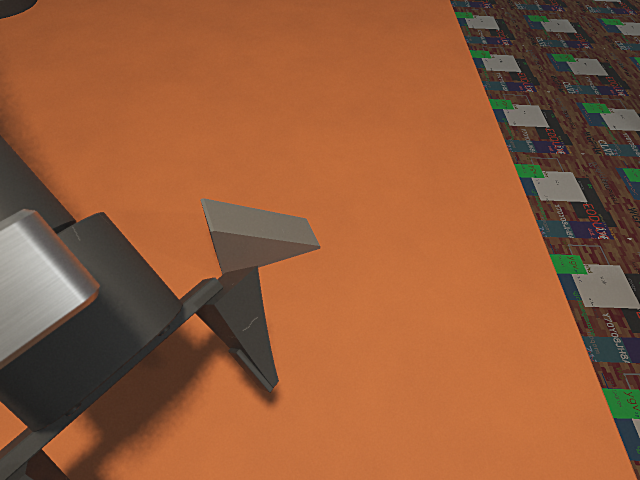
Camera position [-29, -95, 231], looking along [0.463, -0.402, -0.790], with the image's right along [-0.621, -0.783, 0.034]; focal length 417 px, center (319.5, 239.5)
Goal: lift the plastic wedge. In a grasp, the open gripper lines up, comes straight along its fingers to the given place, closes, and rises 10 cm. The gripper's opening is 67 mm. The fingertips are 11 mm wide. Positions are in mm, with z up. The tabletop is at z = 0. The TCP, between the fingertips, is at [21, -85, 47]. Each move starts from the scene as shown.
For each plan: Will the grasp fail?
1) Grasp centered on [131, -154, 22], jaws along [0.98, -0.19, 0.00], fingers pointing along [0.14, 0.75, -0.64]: No
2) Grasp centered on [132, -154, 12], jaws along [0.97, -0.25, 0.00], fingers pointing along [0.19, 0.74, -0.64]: No
